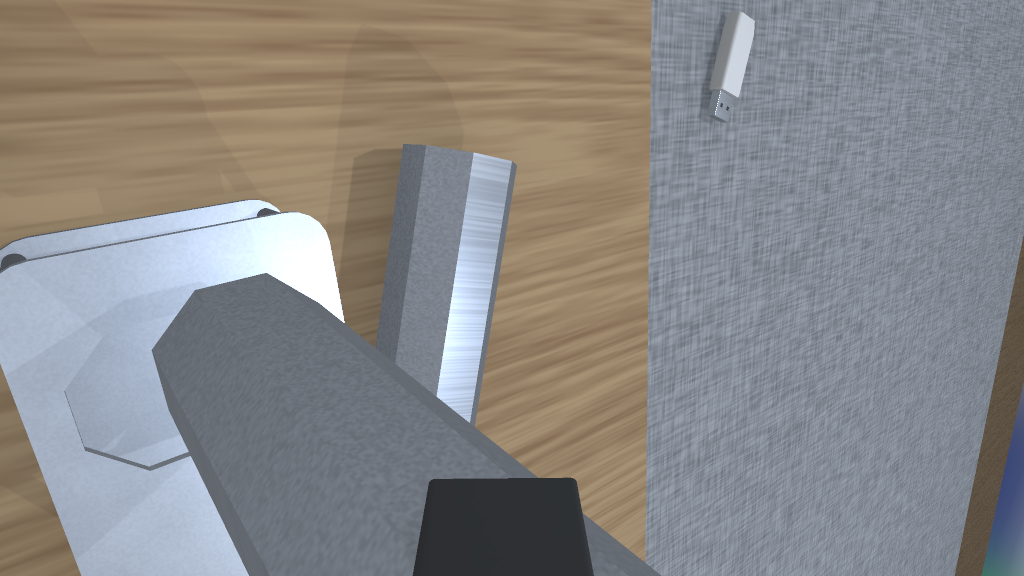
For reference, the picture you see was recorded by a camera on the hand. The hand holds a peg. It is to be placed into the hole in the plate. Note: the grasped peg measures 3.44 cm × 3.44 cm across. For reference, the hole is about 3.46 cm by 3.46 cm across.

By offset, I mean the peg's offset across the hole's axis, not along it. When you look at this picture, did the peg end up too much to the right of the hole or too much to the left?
right
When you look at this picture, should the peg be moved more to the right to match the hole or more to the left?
left
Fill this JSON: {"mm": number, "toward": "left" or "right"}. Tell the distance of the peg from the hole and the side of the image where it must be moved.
{"mm": 14.9, "toward": "left"}
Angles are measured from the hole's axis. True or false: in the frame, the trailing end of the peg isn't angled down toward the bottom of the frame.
False
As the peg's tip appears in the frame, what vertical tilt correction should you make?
Tip tilted down
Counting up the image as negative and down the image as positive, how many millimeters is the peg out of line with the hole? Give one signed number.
-10.5 mm
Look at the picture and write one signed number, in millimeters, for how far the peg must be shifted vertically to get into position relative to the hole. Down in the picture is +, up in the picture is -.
+10.5 mm
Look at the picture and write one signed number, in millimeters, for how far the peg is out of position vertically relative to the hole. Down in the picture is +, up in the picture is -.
-10.5 mm
